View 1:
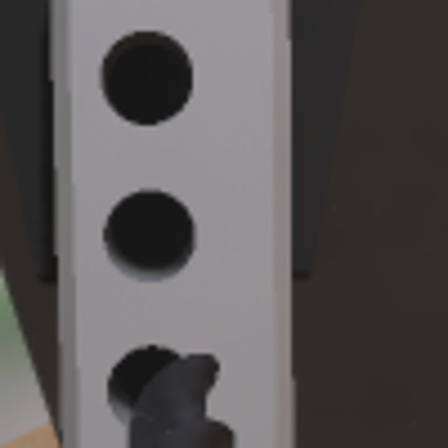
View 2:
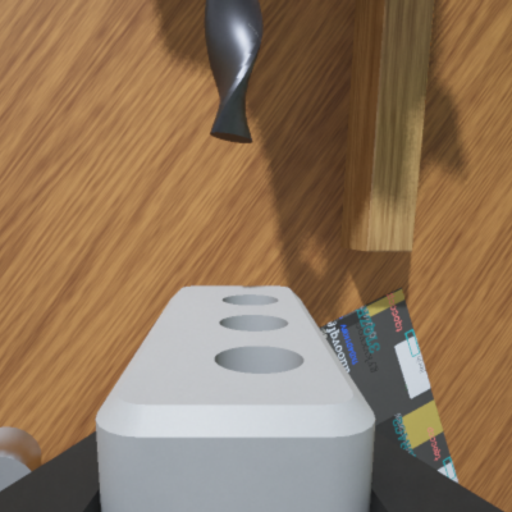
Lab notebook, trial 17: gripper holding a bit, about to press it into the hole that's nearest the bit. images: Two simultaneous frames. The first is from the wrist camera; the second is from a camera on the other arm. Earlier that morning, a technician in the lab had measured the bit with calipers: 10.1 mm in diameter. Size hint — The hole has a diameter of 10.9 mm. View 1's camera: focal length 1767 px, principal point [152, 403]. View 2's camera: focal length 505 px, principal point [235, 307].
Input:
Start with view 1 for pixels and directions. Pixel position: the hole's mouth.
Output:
[152, 391]

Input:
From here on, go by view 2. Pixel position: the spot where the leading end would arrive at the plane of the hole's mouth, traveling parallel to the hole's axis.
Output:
[232, 303]

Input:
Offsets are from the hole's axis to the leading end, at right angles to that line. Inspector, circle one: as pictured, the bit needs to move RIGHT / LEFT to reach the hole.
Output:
Right

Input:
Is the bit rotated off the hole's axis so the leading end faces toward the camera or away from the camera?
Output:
Toward

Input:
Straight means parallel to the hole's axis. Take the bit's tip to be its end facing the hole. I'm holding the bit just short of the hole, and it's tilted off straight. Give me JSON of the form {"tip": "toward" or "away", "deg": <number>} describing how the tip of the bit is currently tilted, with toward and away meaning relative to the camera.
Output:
{"tip": "toward", "deg": 7}

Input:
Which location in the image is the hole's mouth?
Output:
[250, 299]

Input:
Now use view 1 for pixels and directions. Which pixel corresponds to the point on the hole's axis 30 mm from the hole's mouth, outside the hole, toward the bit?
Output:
[150, 431]

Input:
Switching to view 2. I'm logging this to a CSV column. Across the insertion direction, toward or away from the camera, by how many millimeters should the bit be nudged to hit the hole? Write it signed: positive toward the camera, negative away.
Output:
-4.0

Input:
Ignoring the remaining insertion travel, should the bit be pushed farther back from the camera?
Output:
Yes.

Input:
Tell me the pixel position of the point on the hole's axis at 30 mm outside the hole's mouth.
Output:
[251, 137]

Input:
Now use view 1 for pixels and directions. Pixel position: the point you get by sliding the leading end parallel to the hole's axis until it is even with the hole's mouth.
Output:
[180, 357]

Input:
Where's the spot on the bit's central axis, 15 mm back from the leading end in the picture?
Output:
[181, 431]

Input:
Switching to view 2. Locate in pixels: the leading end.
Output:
[232, 138]

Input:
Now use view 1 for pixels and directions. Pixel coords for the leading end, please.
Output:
[182, 391]

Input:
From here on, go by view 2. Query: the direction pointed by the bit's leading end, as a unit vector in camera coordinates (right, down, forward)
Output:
[-0.02, 1.00, 0.10]

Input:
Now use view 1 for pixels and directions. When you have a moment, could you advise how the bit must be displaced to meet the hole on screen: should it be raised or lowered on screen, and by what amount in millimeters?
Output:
Lowered, 4.0 mm

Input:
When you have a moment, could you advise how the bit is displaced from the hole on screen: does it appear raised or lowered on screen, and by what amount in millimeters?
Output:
Raised, 4.0 mm
